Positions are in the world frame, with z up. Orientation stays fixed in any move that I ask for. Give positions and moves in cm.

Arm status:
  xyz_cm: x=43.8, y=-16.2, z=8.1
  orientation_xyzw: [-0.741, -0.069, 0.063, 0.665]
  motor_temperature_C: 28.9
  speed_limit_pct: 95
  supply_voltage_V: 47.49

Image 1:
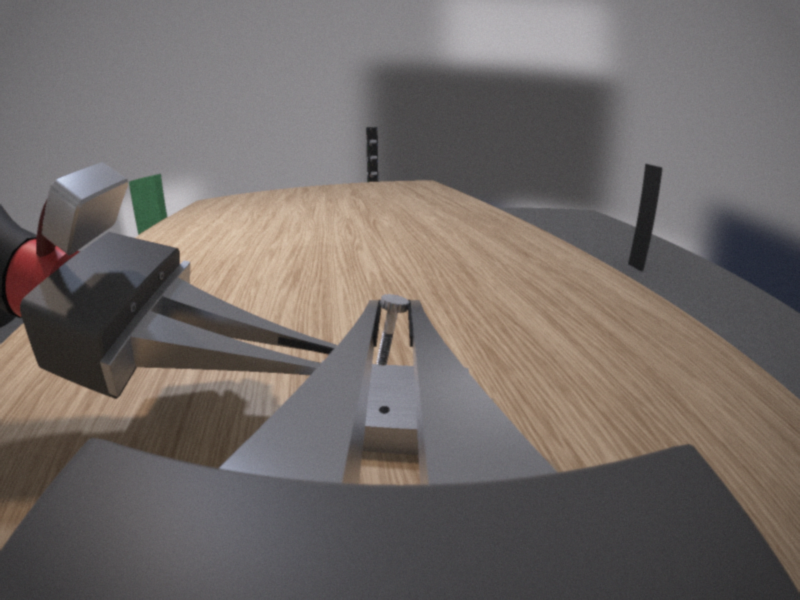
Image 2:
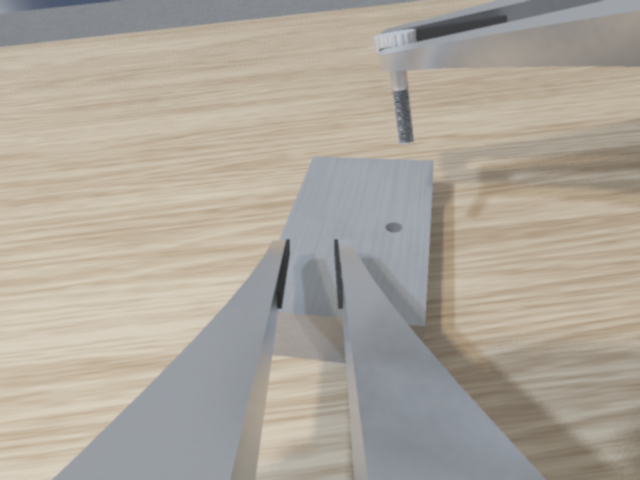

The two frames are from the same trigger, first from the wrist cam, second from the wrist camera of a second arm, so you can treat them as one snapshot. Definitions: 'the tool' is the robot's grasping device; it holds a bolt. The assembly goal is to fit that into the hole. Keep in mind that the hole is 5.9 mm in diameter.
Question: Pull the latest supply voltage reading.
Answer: 47.49 V
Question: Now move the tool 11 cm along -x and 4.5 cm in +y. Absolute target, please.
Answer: x=32.8, y=-11.7, z=8.1
